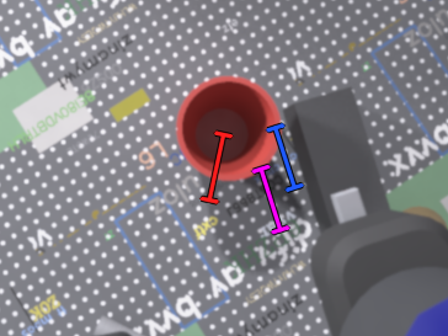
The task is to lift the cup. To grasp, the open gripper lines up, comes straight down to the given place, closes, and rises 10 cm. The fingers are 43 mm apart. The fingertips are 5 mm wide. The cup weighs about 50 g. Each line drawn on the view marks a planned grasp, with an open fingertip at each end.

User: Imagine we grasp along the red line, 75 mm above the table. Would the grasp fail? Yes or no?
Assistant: No
